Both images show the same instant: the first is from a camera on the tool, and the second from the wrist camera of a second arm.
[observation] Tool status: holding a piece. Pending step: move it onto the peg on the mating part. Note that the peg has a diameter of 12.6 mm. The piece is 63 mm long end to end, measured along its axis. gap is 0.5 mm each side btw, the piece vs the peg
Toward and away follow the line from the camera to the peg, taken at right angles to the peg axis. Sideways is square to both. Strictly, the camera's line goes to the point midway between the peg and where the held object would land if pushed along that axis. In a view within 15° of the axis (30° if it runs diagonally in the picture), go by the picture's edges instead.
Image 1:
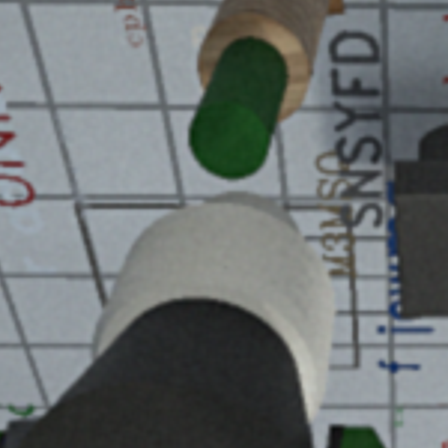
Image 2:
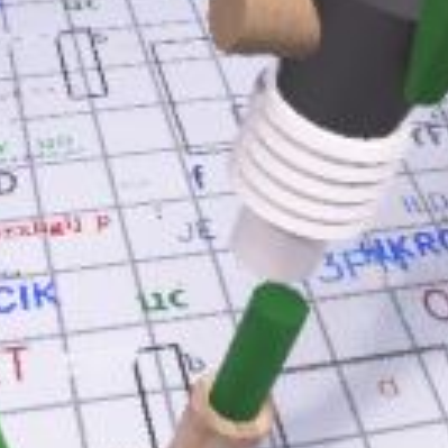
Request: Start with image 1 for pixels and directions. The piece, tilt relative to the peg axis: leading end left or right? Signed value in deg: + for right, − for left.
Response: 0
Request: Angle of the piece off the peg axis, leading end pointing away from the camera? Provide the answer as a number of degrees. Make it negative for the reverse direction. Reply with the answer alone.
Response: 0
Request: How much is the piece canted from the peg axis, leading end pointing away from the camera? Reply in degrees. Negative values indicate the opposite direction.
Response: 0
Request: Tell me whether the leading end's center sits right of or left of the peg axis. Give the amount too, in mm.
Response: Right, 6.9 mm
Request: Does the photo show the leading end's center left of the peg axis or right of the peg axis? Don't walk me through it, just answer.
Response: Right
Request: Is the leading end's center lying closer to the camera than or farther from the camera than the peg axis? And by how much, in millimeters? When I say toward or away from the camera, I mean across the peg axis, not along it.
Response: Farther, 7.1 mm
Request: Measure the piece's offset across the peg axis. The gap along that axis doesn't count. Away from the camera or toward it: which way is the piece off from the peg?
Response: away
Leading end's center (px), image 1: (244, 246)
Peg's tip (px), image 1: (228, 141)
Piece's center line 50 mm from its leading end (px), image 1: (190, 441)
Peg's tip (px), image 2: (280, 302)
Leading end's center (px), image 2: (273, 251)
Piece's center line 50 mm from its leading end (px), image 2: (364, 36)
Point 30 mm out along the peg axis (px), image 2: (330, 193)
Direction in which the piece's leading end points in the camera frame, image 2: [-0.22, 0.70, 0.68]
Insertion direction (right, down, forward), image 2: [-0.22, 0.70, 0.68]
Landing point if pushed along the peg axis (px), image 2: (245, 315)
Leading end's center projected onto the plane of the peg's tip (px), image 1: (258, 197)
